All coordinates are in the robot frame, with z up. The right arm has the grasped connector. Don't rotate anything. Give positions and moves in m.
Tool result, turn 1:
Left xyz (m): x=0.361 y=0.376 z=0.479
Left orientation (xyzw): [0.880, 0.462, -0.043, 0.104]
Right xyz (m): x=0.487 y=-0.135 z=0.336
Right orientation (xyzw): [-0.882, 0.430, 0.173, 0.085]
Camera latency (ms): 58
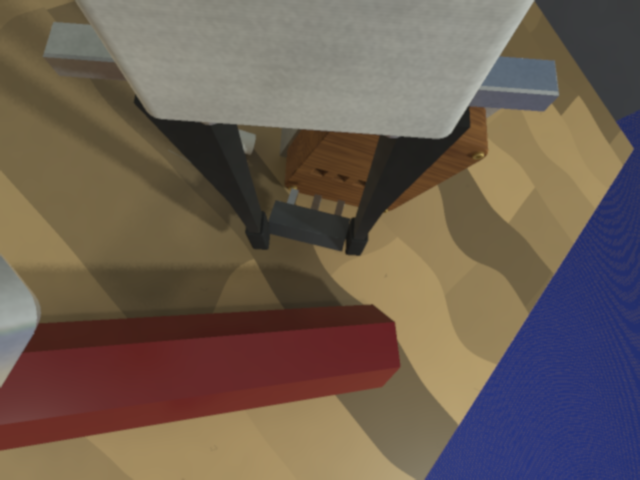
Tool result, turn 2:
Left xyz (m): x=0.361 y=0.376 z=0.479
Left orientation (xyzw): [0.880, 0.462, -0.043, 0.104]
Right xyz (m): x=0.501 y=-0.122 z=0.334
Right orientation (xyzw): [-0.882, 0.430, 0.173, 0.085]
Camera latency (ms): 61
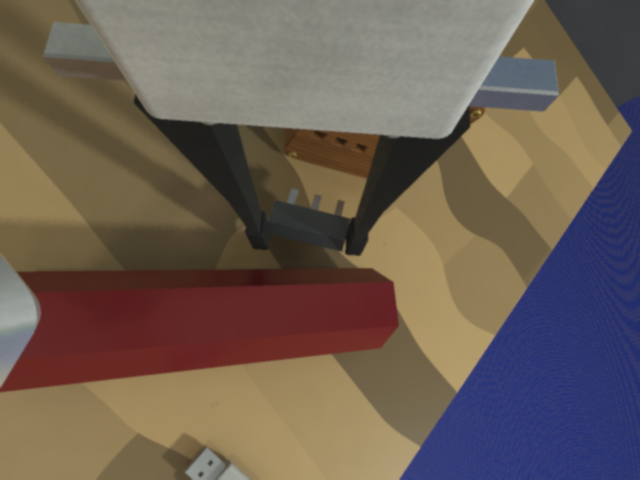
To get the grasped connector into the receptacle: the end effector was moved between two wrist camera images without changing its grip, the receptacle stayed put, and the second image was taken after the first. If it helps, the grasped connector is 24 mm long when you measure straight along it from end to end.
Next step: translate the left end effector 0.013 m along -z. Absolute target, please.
x=0.361 y=0.376 z=0.466
